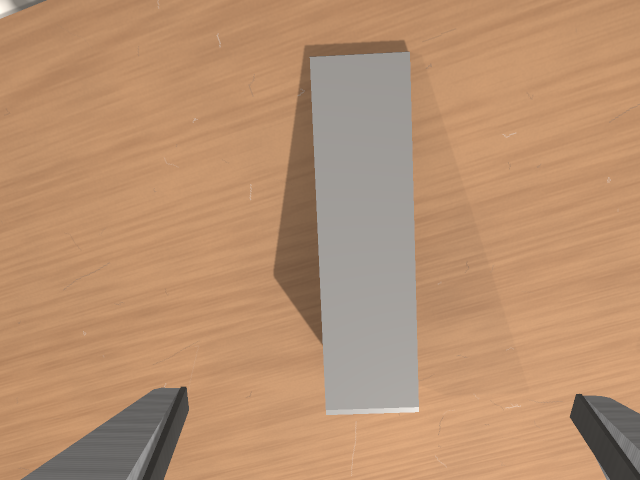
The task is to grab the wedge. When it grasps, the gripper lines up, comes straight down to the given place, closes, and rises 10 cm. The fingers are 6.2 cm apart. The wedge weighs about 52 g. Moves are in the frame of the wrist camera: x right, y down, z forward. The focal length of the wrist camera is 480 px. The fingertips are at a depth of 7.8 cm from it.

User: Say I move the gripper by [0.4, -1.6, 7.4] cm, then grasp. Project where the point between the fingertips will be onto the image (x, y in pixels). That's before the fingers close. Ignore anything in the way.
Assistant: [362, 270]

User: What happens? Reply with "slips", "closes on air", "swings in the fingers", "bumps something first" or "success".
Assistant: success
